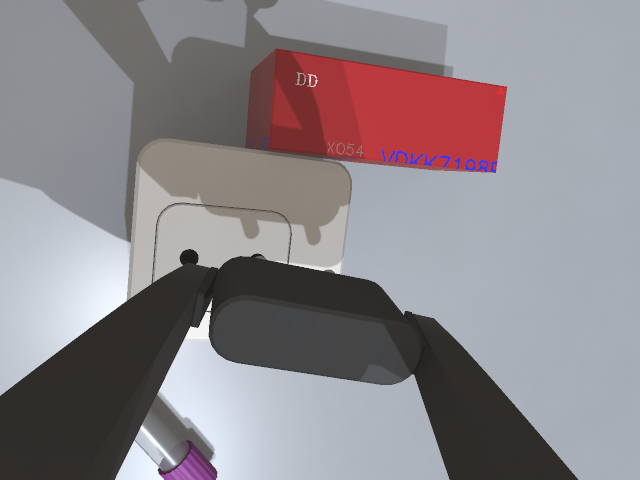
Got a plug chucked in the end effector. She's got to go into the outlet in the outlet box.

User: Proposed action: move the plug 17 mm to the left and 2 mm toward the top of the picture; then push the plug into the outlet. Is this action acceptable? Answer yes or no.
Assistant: No. Swing the plug's tail end 9° to the right and 5° toward the top of the picture, pivoting on its tip. Twist it 6° anticlockwise, as seen from its tail end. Then make that move, and push it straight in.
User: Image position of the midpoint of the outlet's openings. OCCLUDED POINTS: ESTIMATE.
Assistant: x=223, y=260
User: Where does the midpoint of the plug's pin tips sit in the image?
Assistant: x=294, y=270
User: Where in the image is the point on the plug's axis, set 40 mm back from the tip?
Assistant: x=316, y=331
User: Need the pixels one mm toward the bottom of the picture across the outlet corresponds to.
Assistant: 3.5
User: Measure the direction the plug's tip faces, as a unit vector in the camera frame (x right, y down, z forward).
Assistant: [-0.16, -0.25, 0.96]
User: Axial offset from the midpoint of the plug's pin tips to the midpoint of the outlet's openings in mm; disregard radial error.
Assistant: Hard to tell when looking along the axis: about 3 to 18 mm. A look from the side would settle it.
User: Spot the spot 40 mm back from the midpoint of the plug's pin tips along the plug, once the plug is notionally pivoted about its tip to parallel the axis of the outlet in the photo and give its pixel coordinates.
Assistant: x=346, y=311
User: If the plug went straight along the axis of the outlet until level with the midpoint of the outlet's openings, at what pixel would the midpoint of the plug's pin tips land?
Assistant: x=284, y=261
